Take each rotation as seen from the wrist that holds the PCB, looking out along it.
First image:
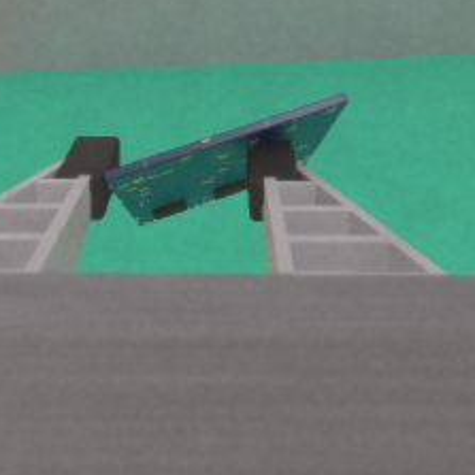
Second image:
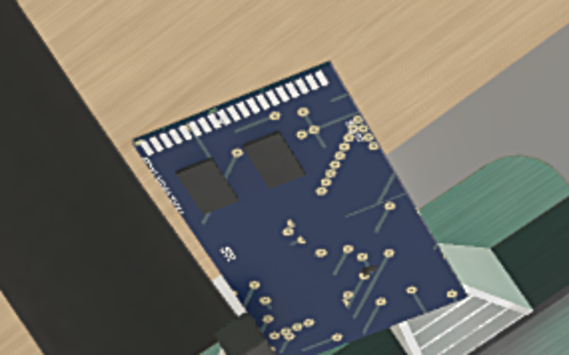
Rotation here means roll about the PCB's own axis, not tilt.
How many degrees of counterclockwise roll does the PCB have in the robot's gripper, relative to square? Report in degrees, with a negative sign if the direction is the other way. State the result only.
+19
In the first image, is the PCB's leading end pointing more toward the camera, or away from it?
Away
